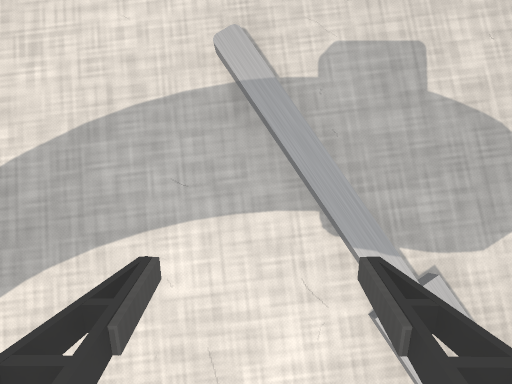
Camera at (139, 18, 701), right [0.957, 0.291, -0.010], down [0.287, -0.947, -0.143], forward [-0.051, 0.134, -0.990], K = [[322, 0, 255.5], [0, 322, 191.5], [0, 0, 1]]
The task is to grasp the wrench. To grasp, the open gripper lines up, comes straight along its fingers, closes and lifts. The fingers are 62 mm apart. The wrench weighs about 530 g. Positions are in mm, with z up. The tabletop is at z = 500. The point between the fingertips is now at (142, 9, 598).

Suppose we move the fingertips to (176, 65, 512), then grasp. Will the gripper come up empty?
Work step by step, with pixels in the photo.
Open fingertips: (288, 179) and (392, 179)
Their height above the table: 12 mm
Way in: clear.
The fingers overlap it by 2 mm from their tips.
They meet a corner or a slope.
That's too steep for friction to hold.
Answer: Yes.
